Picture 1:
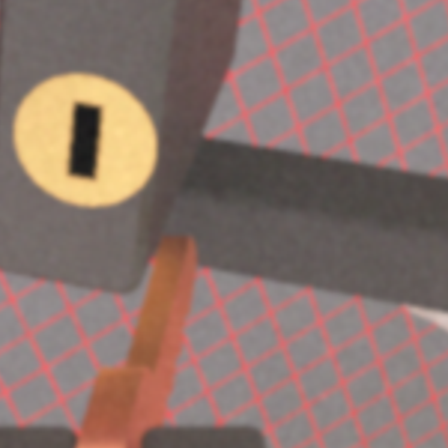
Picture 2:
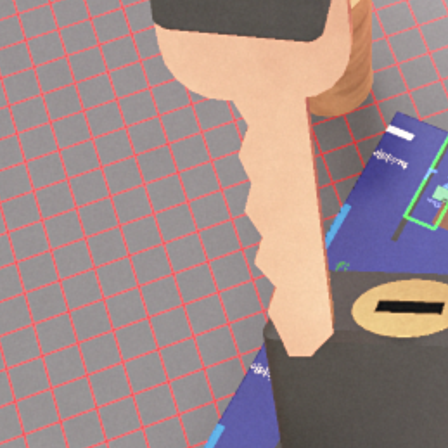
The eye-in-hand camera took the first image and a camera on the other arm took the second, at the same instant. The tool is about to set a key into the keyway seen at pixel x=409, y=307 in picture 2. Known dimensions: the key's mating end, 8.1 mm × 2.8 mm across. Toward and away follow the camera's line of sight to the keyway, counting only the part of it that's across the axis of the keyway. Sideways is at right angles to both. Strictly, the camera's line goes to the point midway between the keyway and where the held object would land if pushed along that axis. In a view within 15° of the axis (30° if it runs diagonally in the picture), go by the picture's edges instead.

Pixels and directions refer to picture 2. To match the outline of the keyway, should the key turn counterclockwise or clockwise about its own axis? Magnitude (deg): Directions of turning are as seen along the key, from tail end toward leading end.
Clockwise, 9°
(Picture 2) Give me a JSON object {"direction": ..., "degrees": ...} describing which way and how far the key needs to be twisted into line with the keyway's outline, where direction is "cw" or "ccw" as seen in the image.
{"direction": "cw", "degrees": 9}
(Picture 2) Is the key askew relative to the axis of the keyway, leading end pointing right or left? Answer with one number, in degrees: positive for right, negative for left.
0
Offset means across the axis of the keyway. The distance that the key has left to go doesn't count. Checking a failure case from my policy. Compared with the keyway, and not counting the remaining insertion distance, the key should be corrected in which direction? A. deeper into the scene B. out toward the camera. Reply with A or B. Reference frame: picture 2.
A
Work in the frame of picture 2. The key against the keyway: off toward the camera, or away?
toward the camera
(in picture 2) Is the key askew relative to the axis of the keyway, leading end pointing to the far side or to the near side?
Far side
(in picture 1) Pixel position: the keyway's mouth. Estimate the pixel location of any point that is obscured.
[85, 141]
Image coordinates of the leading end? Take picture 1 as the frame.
[182, 257]
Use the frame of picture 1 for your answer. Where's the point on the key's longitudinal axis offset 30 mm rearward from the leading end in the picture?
[138, 423]
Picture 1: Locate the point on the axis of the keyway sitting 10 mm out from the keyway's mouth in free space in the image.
[60, 188]
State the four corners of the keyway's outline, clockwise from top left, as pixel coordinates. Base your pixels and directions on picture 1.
[73, 99], [104, 105], [96, 181], [66, 175]
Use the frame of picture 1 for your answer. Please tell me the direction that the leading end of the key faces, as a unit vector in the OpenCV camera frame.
[0.15, -0.51, 0.85]
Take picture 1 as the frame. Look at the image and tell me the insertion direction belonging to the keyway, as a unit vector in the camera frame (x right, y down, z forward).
[0.21, -0.52, 0.83]
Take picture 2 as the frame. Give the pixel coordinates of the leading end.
[301, 349]
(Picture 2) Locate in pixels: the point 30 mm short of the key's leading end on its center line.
[266, 104]
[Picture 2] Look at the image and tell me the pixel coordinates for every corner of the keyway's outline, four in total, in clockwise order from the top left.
[379, 300], [445, 302], [441, 314], [373, 312]
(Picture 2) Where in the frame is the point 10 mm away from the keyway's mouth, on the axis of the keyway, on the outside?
[403, 233]
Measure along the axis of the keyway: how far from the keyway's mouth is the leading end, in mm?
0.2 mm
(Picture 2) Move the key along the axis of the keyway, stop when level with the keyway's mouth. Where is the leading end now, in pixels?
[301, 350]
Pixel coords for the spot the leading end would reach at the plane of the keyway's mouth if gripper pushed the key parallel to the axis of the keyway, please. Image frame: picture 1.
[182, 256]
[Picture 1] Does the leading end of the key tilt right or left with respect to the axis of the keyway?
Left
